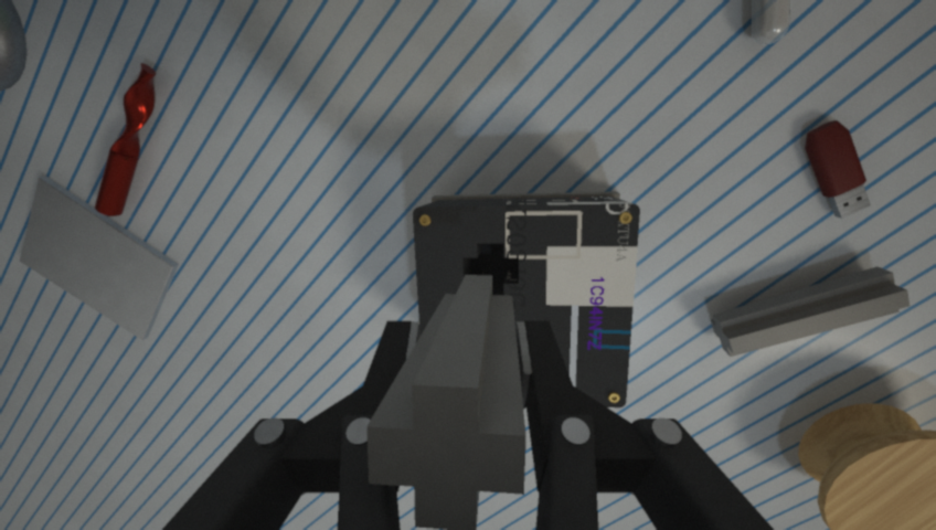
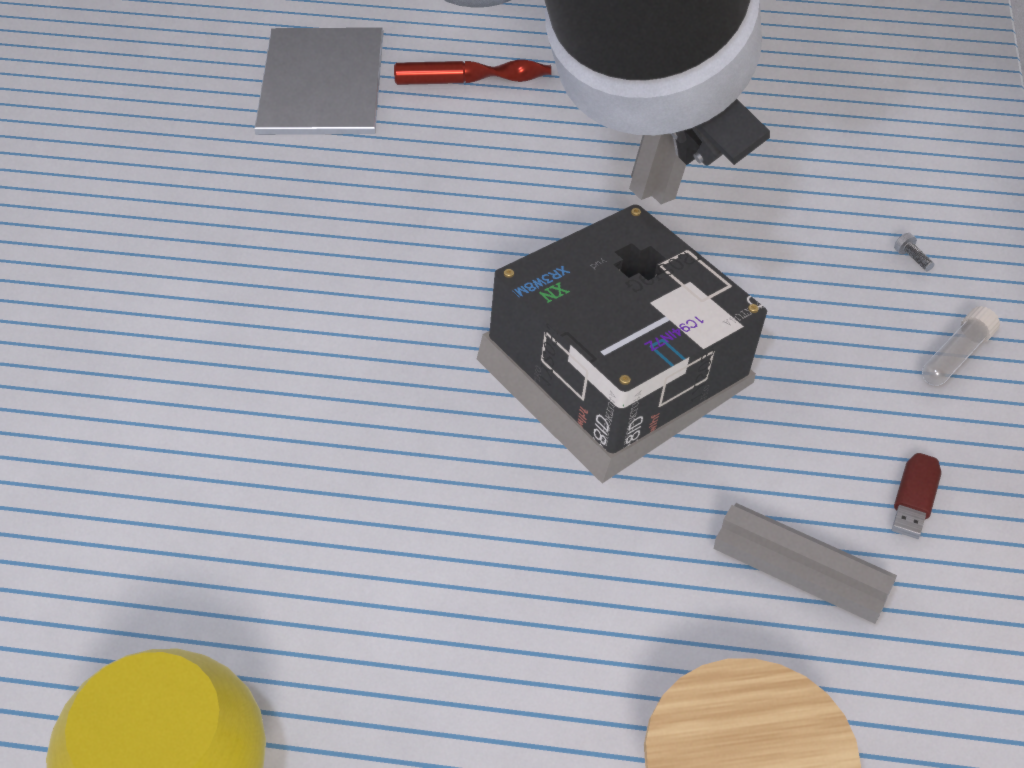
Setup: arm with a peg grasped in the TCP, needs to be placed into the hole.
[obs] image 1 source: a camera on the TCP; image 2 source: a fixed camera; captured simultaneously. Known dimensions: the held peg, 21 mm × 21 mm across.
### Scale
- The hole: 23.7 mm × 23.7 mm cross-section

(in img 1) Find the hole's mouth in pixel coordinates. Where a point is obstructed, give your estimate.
[490, 270]
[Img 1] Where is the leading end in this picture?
[478, 307]
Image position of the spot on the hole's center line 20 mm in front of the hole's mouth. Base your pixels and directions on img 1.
[486, 283]
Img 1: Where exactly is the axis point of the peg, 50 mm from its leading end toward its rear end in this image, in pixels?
[462, 380]
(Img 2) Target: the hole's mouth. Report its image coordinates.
[639, 261]
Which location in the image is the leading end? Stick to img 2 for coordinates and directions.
[652, 187]
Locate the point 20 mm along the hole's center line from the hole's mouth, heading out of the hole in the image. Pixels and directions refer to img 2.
[646, 229]
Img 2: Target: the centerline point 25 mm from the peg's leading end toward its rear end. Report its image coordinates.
[666, 142]
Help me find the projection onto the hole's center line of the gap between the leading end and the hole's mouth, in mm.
44.4 mm
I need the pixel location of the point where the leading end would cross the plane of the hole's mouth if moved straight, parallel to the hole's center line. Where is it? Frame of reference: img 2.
[638, 262]
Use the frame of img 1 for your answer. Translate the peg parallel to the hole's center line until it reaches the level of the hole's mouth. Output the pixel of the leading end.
[490, 272]
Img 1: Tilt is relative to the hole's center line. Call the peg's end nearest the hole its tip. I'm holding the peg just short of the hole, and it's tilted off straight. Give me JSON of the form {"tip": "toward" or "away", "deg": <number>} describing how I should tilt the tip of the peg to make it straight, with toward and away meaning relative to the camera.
{"tip": "toward", "deg": 5}
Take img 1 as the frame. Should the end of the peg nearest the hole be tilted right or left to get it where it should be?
right
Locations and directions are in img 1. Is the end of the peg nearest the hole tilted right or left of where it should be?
left
